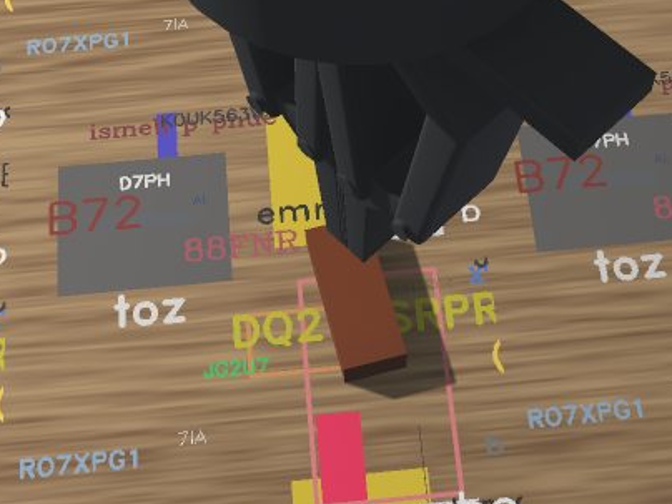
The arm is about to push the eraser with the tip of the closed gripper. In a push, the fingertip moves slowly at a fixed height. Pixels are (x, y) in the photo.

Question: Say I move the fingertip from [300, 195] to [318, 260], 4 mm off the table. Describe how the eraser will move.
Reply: It slides, and turns counterclockwise by about 15° (seen from above).
